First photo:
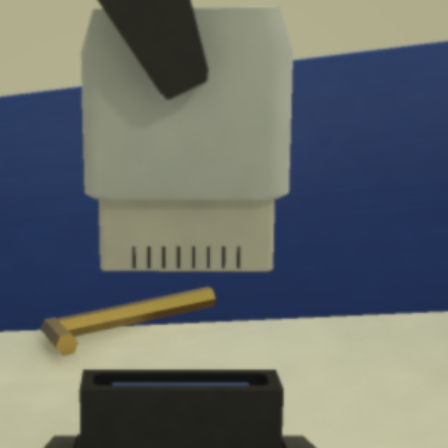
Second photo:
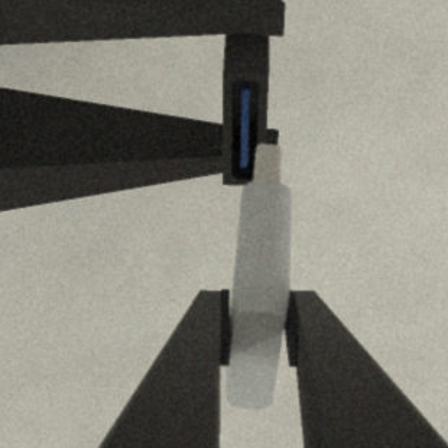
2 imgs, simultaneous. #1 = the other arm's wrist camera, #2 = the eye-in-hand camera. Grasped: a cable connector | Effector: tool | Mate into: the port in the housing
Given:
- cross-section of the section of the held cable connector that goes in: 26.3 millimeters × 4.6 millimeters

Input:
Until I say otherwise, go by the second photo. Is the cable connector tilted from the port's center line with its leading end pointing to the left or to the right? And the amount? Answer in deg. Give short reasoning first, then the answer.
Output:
Leading end at (263, 194)
30 mm back along its center line: (256, 320)
If it were straight, that would be at (262, 322)
The difference has a component of 6.1 px to the left
At about 5.96 px/mm, that's 6.1 / 5.96 = 1.0 mm
Its rear end leans asin(1.0 / 30) = 2° that way, so its leading end points to the right
Answer: right, 2°
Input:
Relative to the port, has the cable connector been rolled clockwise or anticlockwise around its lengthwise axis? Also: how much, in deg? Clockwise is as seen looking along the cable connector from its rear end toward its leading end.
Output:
clockwise, 3°
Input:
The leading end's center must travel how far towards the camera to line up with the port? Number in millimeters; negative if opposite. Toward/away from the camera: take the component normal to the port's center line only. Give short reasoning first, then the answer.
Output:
The second photo: leading end at (263, 194), port at (244, 132)
The first photo: leading end at (186, 267), port at (180, 379)
Let g be the gap along the axis, d the offset away from the second photo's camera, and s the offset to the right in the second photo
s ≈ 4.1 mm
In the second photo it looks 11.7 mm out along the axis: 0.67 g + 0.75 d - 0.01 s = 11.7
In the first photo it looks 17.1 mm out along the axis: 0.94 g + 0.02 d + 0.35 s = 17.1
Solving: g = 16.6 mm, d = 0.8 mm
Answer: 0.8
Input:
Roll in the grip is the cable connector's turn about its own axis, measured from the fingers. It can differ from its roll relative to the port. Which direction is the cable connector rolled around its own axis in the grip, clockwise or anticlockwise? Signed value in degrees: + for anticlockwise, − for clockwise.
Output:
-3
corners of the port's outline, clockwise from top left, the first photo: (93, 373), (266, 373), (270, 385), (92, 385)
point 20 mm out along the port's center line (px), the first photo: (181, 252)
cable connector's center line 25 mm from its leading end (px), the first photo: (186, 103)
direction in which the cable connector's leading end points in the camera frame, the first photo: [0.01, 0.96, 0.27]
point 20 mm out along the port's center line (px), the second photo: (242, 203)
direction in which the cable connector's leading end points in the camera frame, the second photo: [0.07, -0.66, 0.74]
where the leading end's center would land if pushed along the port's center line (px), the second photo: (264, 136)
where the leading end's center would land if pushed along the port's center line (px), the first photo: (185, 370)
